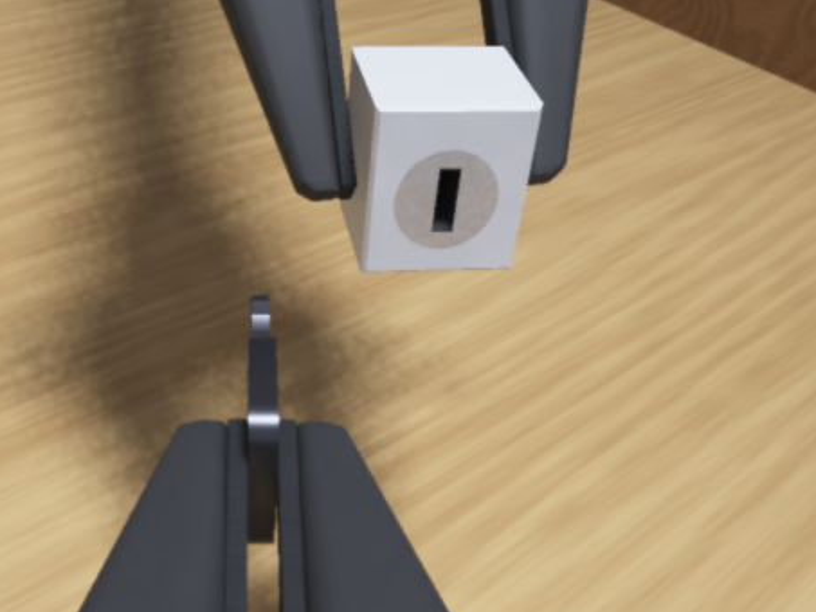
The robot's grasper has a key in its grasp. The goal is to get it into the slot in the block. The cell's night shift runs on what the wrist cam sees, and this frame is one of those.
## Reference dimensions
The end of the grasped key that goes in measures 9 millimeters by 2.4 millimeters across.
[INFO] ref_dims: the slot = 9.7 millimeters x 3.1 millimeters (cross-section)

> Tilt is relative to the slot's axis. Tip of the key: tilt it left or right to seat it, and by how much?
Left by 4°

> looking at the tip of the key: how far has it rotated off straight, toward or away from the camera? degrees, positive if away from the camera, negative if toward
+2°

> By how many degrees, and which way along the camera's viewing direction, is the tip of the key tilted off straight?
2° away from the camera

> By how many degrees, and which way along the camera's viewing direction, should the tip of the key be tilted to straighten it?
2° toward the camera

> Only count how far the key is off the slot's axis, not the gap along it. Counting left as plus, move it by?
-29.7 mm

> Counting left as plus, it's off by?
29.7 mm

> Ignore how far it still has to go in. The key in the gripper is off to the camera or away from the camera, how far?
Away from the camera, 4.7 mm.

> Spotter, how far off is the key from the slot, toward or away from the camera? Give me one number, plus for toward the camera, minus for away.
-4.7 mm
